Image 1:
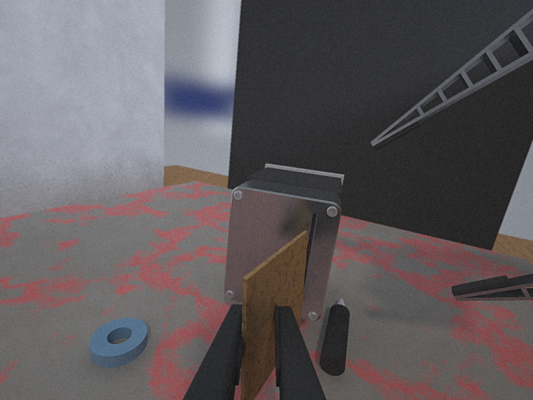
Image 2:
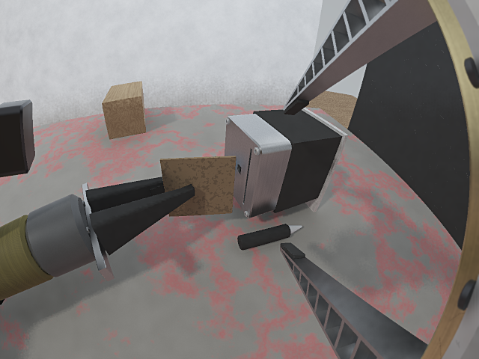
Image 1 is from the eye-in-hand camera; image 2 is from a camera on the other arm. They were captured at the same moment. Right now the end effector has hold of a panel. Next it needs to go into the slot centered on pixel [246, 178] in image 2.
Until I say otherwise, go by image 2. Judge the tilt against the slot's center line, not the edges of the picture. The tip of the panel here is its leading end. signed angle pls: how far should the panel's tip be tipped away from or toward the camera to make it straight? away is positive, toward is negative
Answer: +11°

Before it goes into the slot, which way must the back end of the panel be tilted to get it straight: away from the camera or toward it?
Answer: The back end must be tilted 11° toward the camera.
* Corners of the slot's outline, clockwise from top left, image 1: [312, 214], [316, 214], [301, 304], [297, 303]
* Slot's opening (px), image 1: [306, 261]
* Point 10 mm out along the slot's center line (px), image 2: [236, 181]

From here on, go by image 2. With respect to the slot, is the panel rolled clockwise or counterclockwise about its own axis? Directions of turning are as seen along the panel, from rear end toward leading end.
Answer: Counterclockwise
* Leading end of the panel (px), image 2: [233, 187]
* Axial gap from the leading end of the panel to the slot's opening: 12 mm
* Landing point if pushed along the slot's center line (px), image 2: [245, 184]
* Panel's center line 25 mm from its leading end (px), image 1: [284, 302]

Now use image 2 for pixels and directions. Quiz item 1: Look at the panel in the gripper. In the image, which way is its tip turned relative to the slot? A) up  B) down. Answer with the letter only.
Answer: B

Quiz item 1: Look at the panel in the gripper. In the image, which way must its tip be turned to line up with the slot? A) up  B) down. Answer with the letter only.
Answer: A
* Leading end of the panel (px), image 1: [302, 280]
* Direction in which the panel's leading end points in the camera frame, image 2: [0.98, -0.04, 0.19]
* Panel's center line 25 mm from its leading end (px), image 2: [206, 188]

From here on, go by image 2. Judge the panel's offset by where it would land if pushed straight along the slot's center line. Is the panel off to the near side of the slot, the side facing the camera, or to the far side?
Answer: far
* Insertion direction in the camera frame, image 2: [0.90, -0.21, 0.39]
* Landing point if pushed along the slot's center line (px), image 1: [304, 270]
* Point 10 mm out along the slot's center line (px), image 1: [305, 269]

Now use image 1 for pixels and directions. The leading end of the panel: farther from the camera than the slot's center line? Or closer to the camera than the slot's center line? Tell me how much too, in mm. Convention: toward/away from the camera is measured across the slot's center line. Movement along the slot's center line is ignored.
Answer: 6 mm farther
